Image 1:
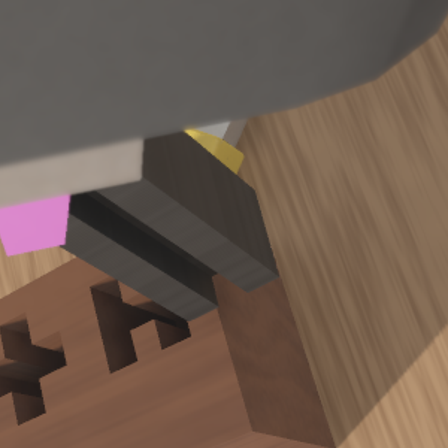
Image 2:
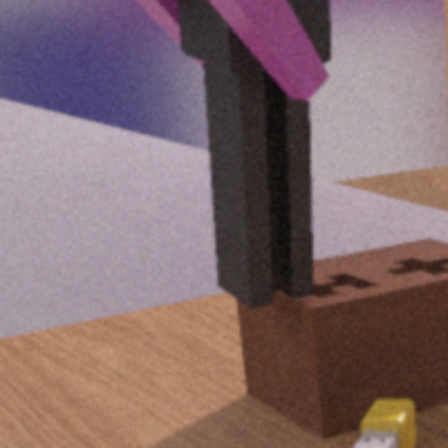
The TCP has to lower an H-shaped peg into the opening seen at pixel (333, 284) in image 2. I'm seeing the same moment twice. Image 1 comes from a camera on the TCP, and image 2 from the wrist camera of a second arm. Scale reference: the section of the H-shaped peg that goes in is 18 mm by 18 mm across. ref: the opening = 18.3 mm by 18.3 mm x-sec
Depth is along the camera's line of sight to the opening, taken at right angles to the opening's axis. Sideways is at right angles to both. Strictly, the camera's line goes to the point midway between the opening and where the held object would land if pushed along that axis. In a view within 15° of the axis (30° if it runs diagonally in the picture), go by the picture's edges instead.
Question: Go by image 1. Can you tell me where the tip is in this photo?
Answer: (222, 255)

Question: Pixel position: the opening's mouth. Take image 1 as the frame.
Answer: (138, 310)

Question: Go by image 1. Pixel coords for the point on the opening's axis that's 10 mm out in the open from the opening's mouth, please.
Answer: (106, 299)

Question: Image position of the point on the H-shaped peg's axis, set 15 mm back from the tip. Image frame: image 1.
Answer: (174, 222)

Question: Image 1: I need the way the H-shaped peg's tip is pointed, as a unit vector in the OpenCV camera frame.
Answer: [0.60, 0.31, 0.73]

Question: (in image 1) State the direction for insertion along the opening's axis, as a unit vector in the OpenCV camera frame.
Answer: [0.58, 0.19, 0.79]

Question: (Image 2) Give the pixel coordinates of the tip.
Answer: (265, 290)

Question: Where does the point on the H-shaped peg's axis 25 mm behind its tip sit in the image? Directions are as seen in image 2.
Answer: (261, 193)

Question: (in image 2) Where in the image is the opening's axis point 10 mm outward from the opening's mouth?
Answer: (330, 247)

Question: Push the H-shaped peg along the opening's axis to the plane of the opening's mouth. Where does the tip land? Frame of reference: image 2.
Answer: (266, 299)

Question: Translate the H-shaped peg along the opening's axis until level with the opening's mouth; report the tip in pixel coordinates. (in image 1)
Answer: (229, 259)

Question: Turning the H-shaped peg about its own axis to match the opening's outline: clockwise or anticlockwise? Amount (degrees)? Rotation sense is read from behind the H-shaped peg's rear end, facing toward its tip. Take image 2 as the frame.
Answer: Clockwise, 1°

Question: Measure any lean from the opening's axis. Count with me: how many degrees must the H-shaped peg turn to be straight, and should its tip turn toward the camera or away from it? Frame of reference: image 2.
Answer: 7 degrees, toward the camera.

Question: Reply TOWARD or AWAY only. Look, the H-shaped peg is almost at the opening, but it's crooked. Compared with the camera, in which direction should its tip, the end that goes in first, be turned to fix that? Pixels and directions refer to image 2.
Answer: TOWARD

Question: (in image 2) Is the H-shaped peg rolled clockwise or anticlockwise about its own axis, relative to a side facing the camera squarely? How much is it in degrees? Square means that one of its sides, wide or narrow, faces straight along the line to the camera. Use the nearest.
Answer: Anticlockwise, 27°

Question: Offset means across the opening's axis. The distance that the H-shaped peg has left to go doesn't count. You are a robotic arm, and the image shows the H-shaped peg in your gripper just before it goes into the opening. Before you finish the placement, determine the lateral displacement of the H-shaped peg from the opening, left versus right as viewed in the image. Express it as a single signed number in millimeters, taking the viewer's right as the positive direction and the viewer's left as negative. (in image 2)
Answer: -17 mm

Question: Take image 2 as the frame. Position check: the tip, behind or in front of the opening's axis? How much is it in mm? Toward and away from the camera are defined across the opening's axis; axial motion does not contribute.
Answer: In front, 10 mm

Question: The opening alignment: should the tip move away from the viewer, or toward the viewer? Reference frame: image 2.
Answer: Away

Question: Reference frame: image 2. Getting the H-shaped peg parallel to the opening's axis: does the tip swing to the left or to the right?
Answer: Right

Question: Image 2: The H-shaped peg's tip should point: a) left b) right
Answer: b

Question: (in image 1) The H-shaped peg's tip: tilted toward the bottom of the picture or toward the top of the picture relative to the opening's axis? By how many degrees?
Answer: Down, 6°

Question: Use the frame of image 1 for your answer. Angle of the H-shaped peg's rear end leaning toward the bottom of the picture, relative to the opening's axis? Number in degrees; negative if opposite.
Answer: -6

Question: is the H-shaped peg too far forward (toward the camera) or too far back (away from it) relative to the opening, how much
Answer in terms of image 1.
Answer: too far forward, 14 mm

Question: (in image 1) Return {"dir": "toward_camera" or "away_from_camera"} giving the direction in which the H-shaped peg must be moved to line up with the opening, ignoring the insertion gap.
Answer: {"dir": "away_from_camera"}
